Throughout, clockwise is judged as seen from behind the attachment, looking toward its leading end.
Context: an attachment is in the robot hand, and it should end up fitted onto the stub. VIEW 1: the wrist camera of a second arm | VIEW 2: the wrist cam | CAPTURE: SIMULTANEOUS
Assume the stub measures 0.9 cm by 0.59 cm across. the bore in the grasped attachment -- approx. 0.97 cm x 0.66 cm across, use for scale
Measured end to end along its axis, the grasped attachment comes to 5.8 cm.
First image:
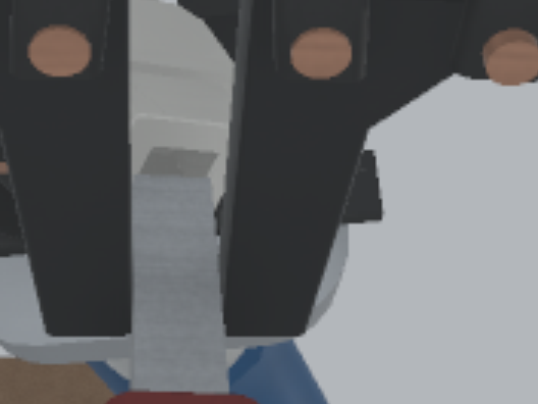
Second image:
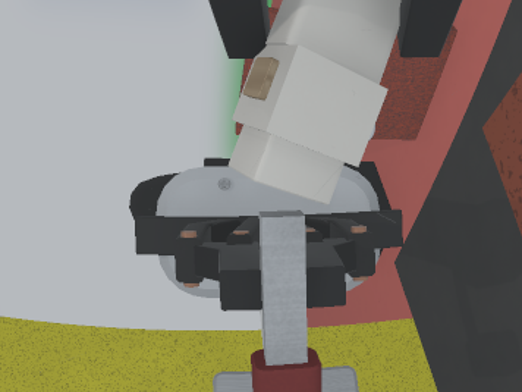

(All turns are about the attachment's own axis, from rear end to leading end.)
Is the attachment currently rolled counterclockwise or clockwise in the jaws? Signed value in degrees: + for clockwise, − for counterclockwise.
-32
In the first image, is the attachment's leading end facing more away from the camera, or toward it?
toward
